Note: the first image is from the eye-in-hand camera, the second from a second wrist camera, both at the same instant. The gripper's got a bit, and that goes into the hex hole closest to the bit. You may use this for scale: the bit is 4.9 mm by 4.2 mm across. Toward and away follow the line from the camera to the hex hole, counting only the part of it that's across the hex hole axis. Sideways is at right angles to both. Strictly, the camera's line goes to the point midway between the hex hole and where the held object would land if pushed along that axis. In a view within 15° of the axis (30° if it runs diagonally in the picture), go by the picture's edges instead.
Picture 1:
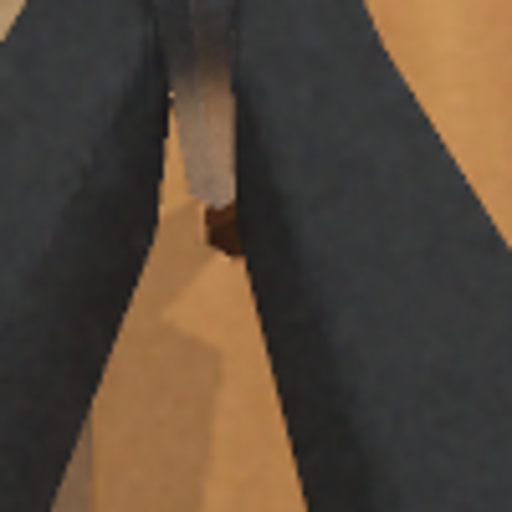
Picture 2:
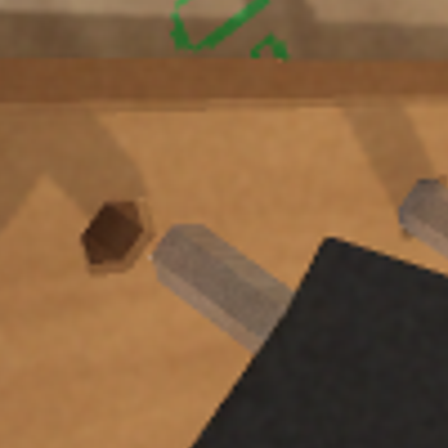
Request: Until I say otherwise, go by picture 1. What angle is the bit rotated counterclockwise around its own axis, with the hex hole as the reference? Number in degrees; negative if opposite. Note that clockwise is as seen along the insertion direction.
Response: 0
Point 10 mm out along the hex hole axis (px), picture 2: [208, 307]
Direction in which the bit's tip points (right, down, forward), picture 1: [0.03, 0.45, 0.89]
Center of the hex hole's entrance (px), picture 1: [235, 221]
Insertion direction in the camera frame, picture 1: [0.03, 0.45, 0.89]
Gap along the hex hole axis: 4.1 mm
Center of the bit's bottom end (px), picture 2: [176, 250]
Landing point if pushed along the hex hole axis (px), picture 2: [140, 222]
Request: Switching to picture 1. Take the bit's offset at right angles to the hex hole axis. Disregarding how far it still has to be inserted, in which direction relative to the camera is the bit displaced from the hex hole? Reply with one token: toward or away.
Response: away
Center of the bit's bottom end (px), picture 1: [218, 178]
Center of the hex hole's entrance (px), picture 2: [117, 237]
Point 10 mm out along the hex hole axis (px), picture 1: [229, 166]
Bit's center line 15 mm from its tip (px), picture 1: [206, 85]
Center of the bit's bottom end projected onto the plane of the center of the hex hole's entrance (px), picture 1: [221, 200]
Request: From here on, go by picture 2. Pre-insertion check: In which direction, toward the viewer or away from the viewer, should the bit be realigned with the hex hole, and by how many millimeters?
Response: Toward the viewer, 0.8 mm
